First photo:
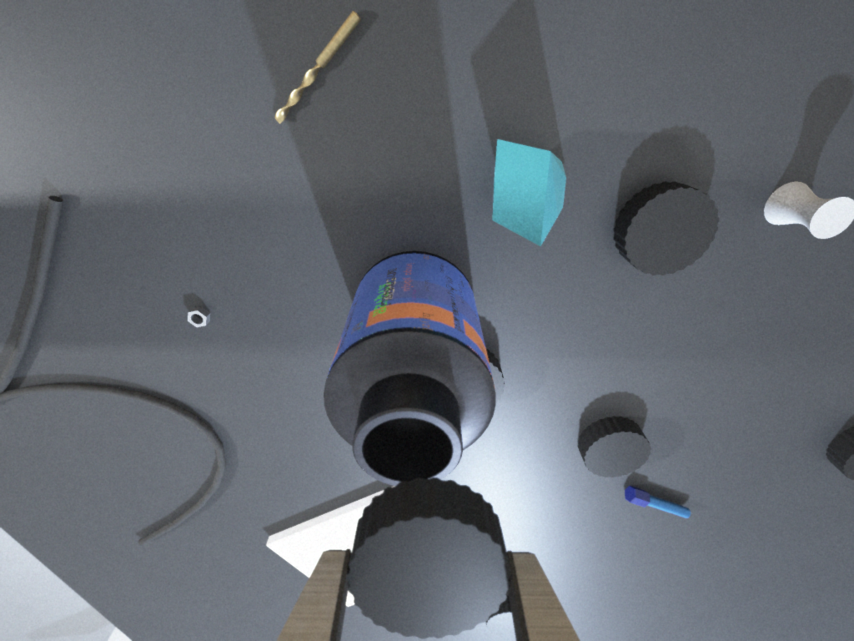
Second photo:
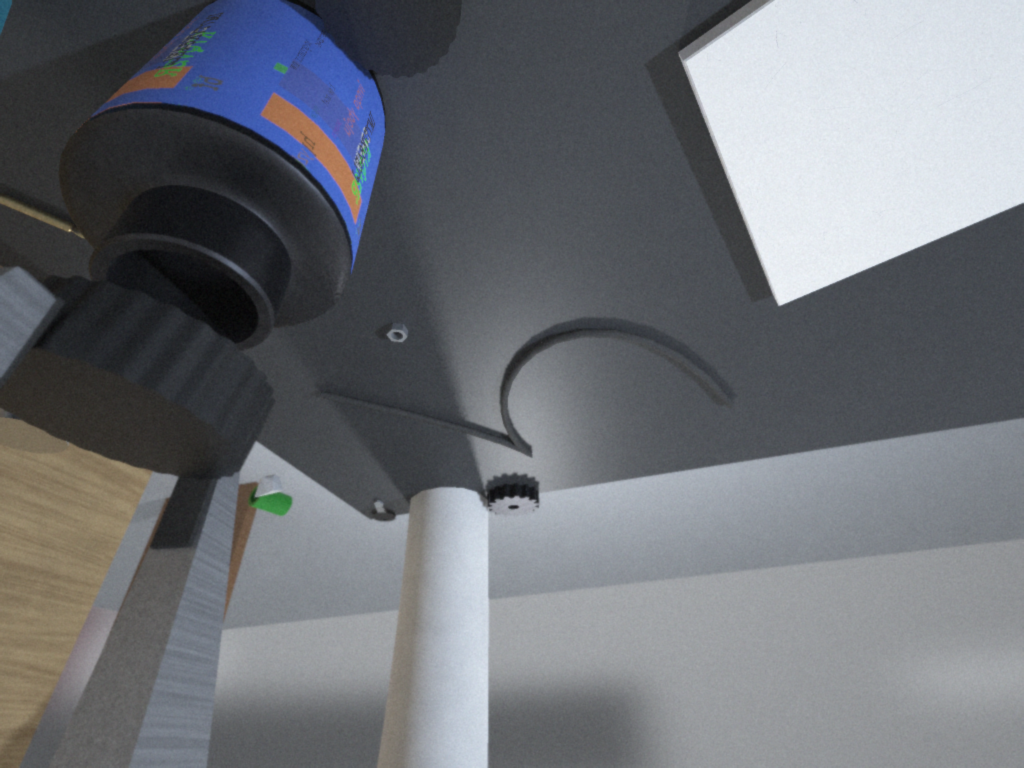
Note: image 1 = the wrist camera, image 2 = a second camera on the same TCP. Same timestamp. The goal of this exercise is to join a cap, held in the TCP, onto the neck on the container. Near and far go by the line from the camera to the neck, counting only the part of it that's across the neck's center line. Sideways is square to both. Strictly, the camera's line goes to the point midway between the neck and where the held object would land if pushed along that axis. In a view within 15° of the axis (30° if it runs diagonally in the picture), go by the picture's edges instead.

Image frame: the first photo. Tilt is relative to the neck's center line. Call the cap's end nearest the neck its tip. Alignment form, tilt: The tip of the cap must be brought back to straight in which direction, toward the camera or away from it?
The tip must be brought back 11° toward the camera.

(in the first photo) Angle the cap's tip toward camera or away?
toward

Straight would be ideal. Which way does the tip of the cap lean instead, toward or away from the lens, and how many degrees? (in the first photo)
Away from the lens, 11°

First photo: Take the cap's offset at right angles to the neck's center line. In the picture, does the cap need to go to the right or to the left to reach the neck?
It needs to go to the left.

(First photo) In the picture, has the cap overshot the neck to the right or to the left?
It has overshot to the right.

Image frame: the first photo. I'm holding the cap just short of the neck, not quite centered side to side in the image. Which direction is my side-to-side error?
Rightward.

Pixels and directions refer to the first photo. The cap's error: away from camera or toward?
Away from the camera.

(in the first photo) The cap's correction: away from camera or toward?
Toward the camera.
